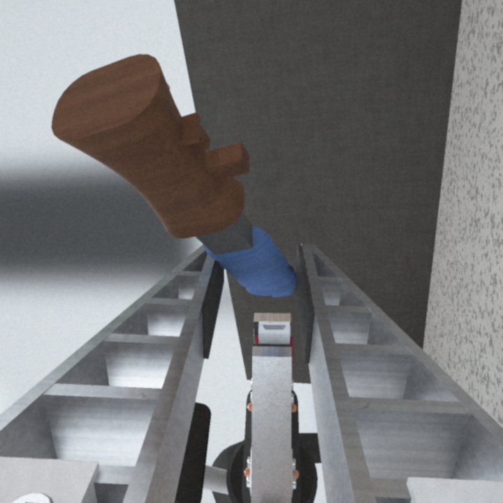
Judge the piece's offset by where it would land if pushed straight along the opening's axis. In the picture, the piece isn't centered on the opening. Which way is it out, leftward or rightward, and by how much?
Rightward, 2.5 mm
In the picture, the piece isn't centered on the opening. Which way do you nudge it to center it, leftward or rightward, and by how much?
Leftward, 2.5 mm
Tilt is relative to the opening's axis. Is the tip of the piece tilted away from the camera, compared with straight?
Yes
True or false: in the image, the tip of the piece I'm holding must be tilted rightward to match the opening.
False
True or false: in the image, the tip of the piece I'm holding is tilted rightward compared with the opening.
True
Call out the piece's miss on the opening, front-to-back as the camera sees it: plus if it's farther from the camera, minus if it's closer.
+4.7 mm
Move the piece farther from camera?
No
